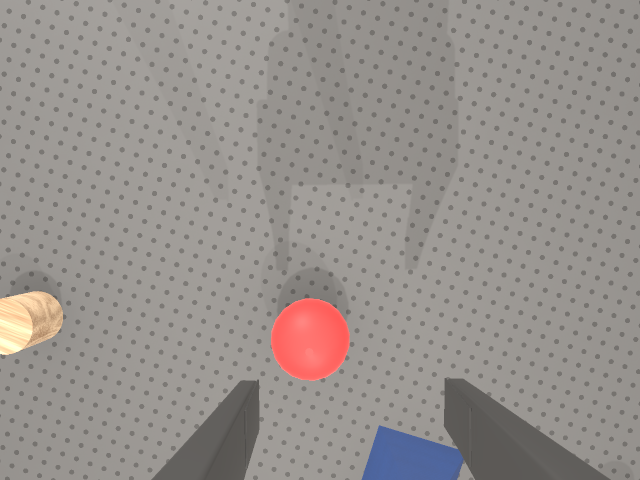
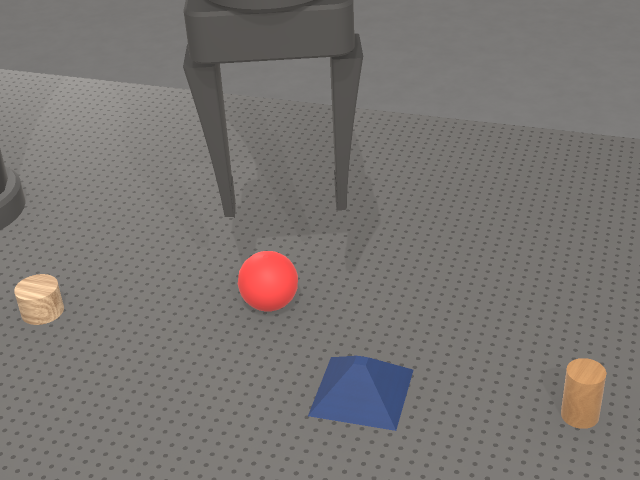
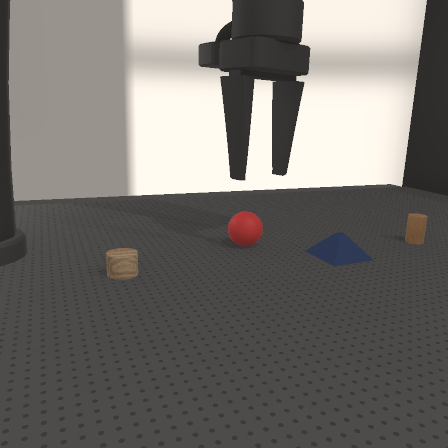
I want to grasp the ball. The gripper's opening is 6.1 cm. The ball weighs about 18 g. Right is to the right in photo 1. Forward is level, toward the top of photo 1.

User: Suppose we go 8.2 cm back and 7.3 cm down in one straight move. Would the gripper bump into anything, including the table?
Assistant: Yes.
